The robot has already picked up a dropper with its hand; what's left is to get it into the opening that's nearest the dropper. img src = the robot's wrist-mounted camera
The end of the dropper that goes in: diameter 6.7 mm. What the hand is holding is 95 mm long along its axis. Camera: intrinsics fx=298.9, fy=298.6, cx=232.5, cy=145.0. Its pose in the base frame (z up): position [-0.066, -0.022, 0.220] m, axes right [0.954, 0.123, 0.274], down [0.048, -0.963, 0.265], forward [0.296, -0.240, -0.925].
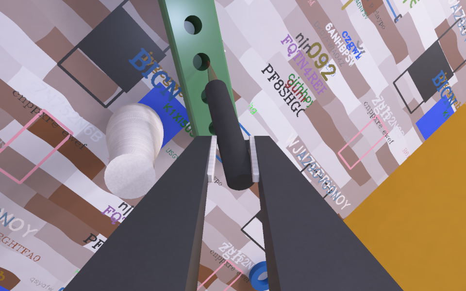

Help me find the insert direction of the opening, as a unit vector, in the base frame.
[0.00, 0.00, -1.00]
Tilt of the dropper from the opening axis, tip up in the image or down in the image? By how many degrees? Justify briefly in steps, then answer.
Tip at (207, 61)
50 mm back along its center line: (222, 111)
If it were straight, that would be at (229, 62)
The difference has a component of 50.5 px down in the image
At about 2.14 px/mm, that's 50.5 / 2.14 = 23.6 mm
Its back end leans asin(23.6 / 50) = 28° that way, so its tip points up in the image
Answer: 28° up
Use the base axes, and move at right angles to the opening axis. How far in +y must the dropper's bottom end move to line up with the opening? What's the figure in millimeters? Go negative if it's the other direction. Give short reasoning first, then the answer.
Move right ≈ -3.4 mm, along [0.99, 0.13, 0.00]
Move down in the image ≈ 0.2 mm, along [0.13, -0.99, 0.00]
y: -3.4 × 0.13 + 0.2 × -0.99 = -0.6 mm
Answer: -0.6
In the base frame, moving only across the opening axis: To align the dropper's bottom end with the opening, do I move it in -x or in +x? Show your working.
Move right ≈ -3.4 mm, along [0.99, 0.13, 0.00]
Move down in the image ≈ 0.2 mm, along [0.13, -0.99, 0.00]
x: -3.4 × 0.99 + 0.2 × 0.13 = -3.3 mm
Answer: -x
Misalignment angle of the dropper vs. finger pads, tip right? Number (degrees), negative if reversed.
-12
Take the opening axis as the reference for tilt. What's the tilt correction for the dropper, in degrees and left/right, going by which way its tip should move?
2° left
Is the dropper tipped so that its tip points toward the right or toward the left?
Its tip points toward the right.
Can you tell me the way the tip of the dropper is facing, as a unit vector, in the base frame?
[-0.02, 0.47, -0.88]
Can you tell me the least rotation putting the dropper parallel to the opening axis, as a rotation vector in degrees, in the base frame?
[-28, -1, 0]
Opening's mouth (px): (201, 61)
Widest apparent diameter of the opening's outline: 18 px
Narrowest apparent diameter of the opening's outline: 17 px
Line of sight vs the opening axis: 10°
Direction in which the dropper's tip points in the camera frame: [-0.20, -0.69, 0.69]
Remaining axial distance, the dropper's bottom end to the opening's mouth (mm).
Hard to tell when looking along the axis: about 0 to 20 mm. A side view would settle it.
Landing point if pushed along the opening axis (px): (206, 61)
